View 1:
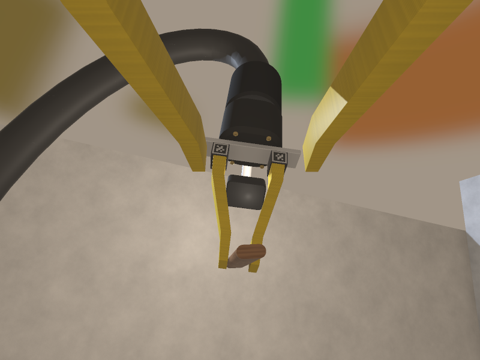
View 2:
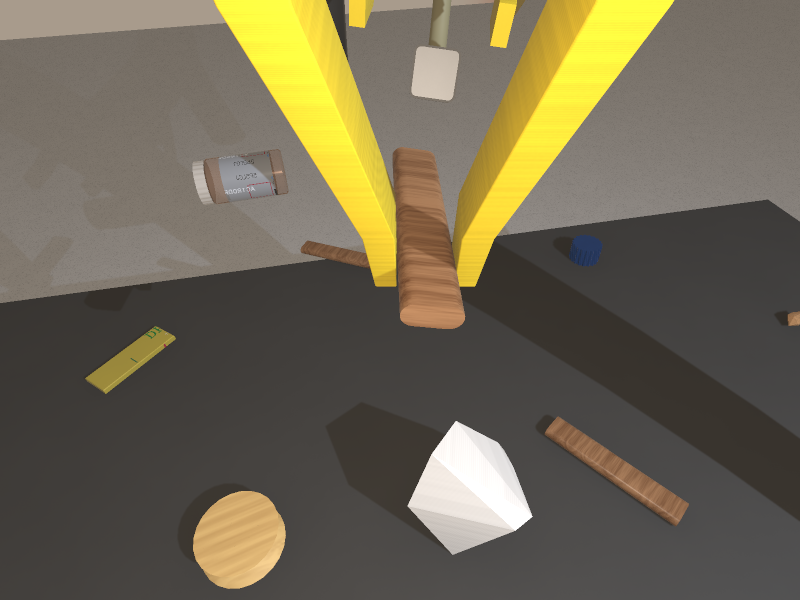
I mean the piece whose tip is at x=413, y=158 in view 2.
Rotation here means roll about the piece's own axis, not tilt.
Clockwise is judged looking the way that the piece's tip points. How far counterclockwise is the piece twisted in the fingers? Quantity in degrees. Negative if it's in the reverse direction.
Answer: -10

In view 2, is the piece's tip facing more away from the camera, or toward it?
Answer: Away

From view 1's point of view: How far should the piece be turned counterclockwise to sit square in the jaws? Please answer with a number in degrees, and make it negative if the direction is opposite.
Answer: -10
